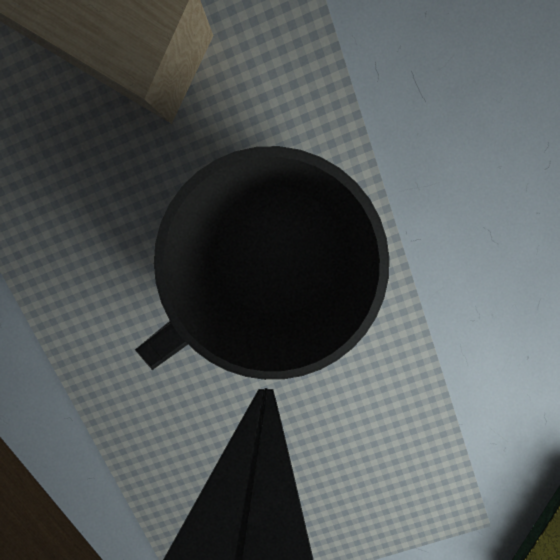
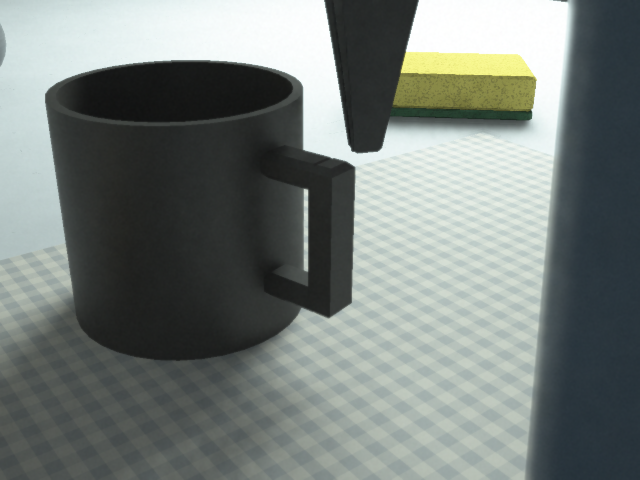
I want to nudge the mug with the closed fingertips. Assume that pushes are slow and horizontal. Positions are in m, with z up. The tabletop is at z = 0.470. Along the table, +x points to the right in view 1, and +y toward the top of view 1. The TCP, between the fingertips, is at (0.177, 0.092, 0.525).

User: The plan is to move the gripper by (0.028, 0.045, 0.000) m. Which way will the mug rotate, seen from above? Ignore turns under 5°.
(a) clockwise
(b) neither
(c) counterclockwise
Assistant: c

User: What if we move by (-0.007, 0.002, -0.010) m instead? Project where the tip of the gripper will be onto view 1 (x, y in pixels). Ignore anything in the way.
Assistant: (253, 383)

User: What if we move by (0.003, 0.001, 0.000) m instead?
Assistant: (273, 395)
